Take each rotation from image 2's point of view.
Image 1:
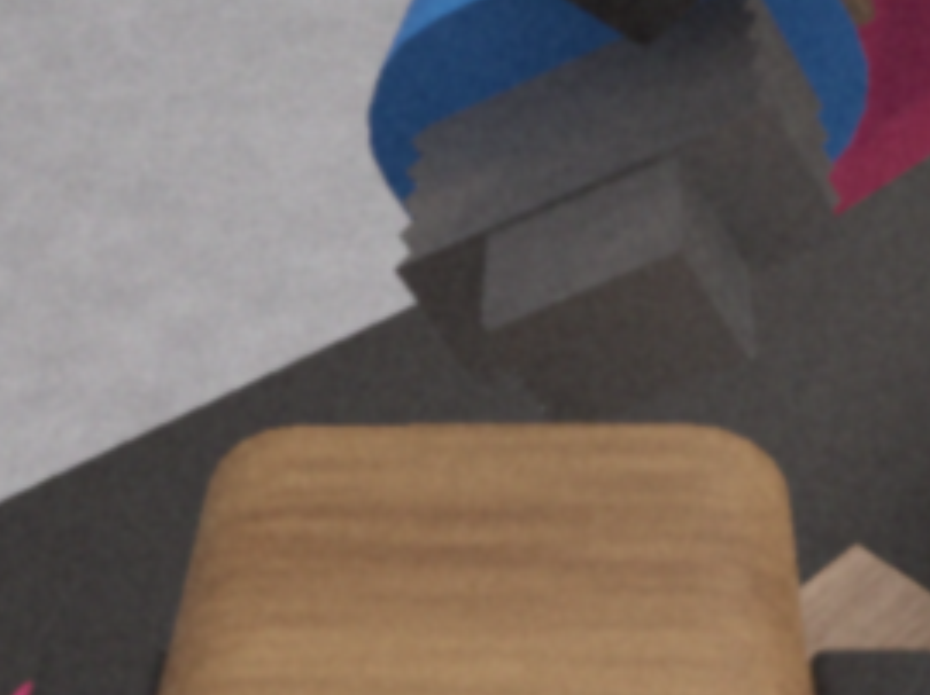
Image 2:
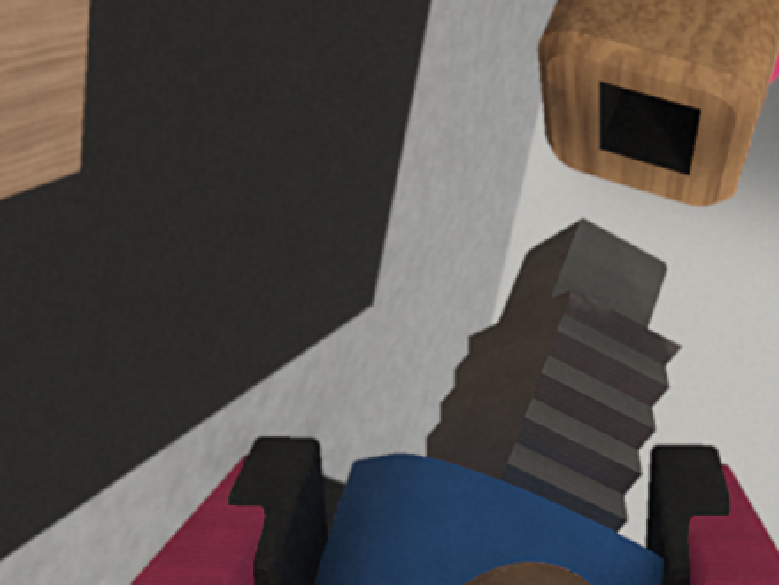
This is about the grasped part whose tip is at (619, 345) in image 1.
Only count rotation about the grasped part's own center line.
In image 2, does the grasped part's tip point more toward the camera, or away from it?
Away
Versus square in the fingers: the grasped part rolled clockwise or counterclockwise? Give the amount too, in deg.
Clockwise, 25 deg
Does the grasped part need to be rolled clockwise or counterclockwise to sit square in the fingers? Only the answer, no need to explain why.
Counterclockwise
